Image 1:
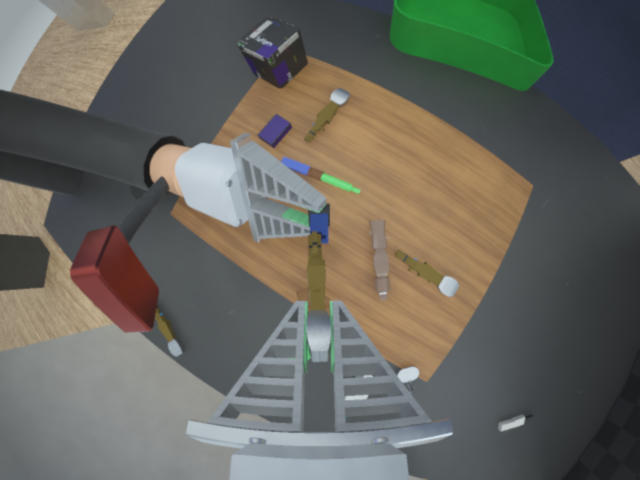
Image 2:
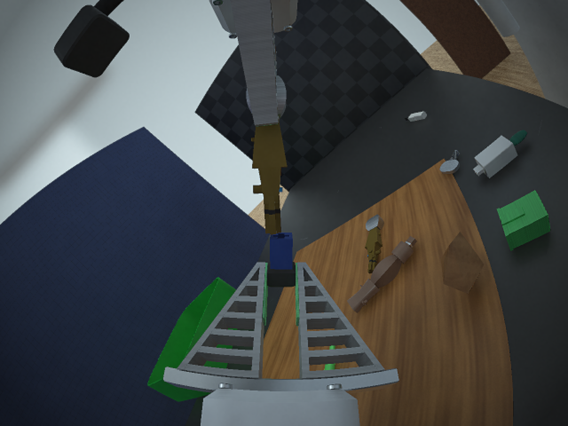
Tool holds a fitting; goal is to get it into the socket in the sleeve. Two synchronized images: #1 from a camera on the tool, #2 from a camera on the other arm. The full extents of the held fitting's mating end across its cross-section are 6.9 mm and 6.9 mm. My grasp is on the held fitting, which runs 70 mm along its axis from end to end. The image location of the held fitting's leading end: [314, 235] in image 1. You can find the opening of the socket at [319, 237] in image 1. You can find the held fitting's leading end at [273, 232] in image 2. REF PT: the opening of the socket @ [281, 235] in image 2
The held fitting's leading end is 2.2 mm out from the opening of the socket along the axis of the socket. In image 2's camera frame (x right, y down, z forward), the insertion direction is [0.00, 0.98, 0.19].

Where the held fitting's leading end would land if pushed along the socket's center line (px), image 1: [314, 233]
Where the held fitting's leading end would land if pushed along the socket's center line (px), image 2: [273, 237]
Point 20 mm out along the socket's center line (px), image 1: [319, 264]
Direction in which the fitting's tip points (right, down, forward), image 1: [-0.04, -0.68, 0.73]
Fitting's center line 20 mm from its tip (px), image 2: [271, 187]
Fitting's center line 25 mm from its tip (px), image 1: [315, 270]
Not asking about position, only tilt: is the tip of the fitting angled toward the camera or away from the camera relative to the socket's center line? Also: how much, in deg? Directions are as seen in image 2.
2° toward
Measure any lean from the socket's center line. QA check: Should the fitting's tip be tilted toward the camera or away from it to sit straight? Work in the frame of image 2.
The tip should be tilted 2° away from the camera.
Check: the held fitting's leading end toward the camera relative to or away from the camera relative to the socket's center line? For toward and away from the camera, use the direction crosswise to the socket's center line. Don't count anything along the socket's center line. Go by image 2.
Toward
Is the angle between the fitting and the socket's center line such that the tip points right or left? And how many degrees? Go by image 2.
3° right
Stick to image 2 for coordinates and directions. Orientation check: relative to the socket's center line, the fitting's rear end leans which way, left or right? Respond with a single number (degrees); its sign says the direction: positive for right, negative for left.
-3
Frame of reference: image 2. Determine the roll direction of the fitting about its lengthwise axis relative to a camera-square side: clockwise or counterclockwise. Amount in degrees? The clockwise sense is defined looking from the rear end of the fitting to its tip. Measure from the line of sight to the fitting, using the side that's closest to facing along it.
Can't tell exactly from this view: somewhere between 20° clockwise and 10° counterclockwise. I'd look again from closer, or from another side.
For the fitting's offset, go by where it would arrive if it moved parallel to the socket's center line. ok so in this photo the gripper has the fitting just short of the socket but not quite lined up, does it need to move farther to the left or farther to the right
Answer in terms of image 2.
farther to the right
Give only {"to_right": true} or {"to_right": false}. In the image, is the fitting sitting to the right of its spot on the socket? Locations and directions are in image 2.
{"to_right": false}
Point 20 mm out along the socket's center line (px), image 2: [281, 192]
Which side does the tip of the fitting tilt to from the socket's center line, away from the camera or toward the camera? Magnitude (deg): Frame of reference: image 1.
3° away
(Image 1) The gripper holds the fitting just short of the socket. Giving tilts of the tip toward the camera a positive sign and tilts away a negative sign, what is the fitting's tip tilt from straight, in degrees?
-3°
